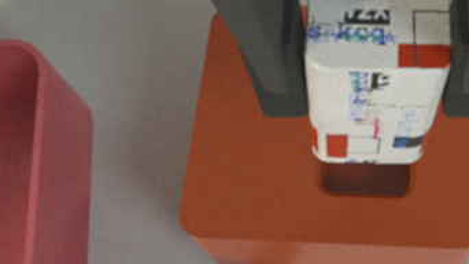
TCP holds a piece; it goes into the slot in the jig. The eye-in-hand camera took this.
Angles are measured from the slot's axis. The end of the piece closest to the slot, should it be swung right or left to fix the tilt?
It should be swung right.
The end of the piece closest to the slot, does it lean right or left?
It leans left.
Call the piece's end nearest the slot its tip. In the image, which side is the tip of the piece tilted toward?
Left
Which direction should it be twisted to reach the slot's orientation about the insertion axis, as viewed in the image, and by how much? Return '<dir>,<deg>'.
clockwise,2
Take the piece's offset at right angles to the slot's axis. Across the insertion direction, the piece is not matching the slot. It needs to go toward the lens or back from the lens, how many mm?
Back from the lens, 7.8 mm.
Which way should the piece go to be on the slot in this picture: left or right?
left
